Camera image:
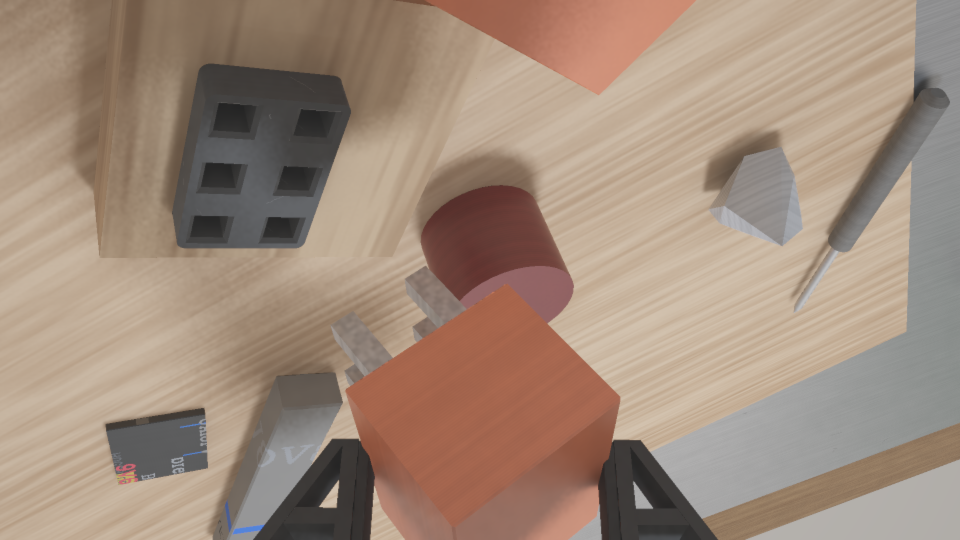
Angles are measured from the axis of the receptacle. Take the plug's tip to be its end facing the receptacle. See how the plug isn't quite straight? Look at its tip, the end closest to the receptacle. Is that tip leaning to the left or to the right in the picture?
Left
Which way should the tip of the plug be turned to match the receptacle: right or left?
Right
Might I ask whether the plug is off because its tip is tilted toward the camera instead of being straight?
No
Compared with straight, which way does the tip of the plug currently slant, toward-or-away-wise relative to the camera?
Away from the camera
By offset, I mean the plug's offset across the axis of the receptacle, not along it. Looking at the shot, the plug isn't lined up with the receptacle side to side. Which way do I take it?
Left
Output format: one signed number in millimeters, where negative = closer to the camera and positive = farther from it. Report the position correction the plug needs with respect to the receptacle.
-7.9
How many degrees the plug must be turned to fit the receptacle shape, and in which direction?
23.3° clockwise
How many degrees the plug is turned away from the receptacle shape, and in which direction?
23.3° counterclockwise
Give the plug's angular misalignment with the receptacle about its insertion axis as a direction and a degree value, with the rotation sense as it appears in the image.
anticlockwise 23.3 deg
